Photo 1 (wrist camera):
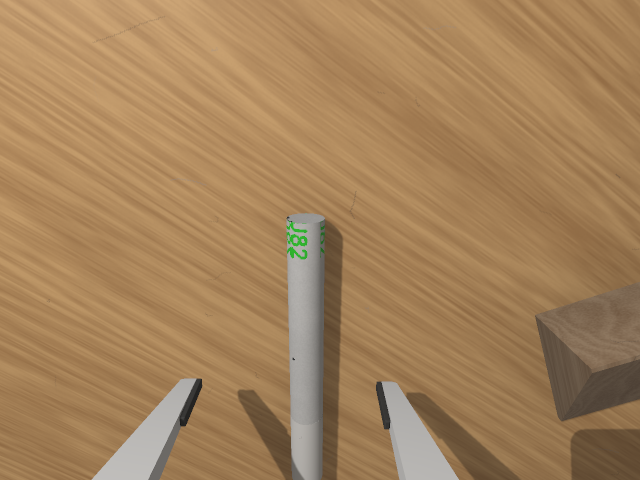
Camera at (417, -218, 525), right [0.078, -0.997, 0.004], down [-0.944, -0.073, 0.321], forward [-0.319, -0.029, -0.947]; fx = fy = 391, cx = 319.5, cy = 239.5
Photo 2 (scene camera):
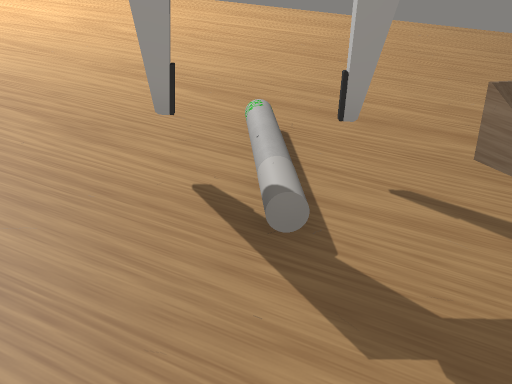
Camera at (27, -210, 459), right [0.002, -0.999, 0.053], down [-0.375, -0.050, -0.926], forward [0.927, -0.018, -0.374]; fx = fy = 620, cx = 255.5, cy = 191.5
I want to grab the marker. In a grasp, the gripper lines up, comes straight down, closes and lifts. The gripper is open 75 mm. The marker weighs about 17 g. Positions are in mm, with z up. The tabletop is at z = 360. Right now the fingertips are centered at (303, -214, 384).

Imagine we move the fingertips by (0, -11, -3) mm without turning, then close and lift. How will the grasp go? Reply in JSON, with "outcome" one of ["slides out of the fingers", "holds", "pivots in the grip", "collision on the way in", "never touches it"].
{"outcome": "never touches it"}

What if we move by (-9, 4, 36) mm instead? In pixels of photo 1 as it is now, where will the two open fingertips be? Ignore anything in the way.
(162, 470) and (376, 472)

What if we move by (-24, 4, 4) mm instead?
(191, 432) and (361, 435)

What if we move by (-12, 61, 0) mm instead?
(62, 396) and (234, 398)

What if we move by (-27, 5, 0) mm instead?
(192, 431) and (357, 433)

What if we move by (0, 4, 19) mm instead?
(178, 414) and (372, 417)
